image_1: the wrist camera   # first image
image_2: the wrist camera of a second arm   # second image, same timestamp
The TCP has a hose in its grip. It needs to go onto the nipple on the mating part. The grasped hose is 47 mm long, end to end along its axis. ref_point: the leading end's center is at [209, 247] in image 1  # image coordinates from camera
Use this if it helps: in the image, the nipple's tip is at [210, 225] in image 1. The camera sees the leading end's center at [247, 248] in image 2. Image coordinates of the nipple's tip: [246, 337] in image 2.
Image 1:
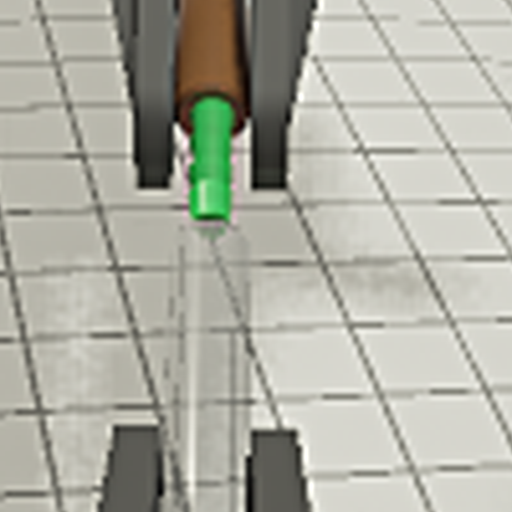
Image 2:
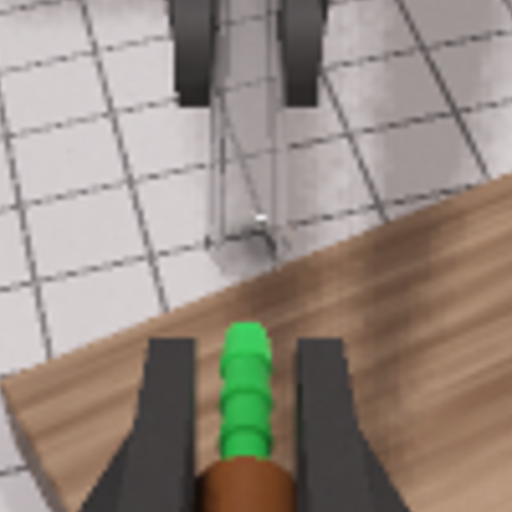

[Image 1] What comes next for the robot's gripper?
Shift the hose 3.9 mm away from the camera. Then guide it straight on.
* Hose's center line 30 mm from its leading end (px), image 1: [205, 469]
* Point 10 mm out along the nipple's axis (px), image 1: [209, 289]
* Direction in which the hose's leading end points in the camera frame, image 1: [0.04, -0.73, 0.68]
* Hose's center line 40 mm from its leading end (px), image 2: [247, 28]
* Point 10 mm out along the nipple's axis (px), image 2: [246, 269]
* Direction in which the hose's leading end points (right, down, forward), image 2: [-0.03, 0.67, -0.75]
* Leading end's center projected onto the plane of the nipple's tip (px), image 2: [246, 304]
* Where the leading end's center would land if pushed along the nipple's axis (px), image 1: [210, 196]
